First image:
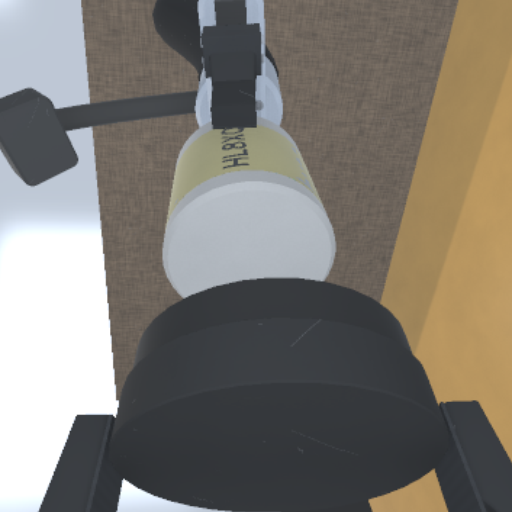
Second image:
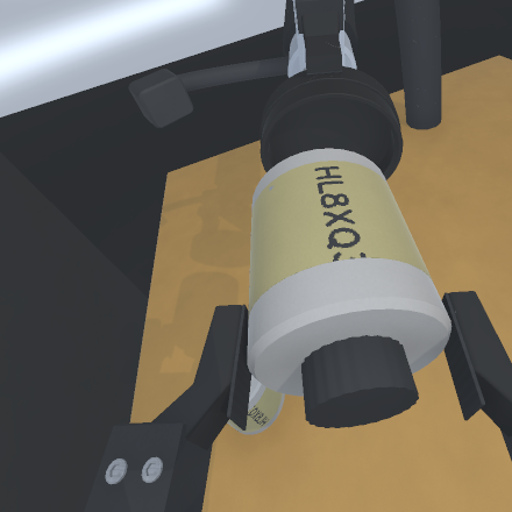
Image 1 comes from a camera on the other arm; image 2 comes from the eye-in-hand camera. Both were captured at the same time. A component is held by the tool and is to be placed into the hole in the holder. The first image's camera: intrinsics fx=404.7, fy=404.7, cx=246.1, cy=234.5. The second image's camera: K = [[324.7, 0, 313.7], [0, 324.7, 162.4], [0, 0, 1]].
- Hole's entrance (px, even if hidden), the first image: (271, 365)
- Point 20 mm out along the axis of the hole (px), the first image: (267, 311)
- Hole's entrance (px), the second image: (331, 156)
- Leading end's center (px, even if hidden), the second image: (320, 200)

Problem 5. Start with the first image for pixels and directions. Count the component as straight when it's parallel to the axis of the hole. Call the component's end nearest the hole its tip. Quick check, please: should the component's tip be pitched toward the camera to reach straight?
No

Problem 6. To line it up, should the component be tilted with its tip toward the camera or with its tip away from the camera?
Tilt it 6.2° with its tip away from the camera.
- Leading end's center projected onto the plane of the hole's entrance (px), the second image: (317, 150)
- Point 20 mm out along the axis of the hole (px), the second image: (334, 182)
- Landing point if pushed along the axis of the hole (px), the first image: (253, 353)

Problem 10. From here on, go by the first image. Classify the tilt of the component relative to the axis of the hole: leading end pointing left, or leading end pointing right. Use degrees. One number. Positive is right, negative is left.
3.5

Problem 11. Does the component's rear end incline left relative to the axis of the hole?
Yes
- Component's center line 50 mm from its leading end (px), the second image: (341, 305)
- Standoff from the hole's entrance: 36.0 mm
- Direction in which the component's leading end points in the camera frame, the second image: [-0.13, -0.61, 0.78]

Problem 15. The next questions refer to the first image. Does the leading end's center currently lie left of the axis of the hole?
Yes

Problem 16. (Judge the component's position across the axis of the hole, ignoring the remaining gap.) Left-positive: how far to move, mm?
-5.0 mm

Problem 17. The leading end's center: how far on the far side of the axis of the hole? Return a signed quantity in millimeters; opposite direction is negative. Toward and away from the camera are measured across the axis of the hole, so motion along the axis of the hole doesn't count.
-7.2

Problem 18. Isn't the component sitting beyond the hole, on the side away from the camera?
No
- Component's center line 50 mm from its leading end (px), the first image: (241, 192)
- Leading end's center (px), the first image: (250, 262)

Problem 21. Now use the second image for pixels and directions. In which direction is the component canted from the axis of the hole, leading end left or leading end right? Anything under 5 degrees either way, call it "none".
Left

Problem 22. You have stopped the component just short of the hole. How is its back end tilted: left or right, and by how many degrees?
Right, 6.2°
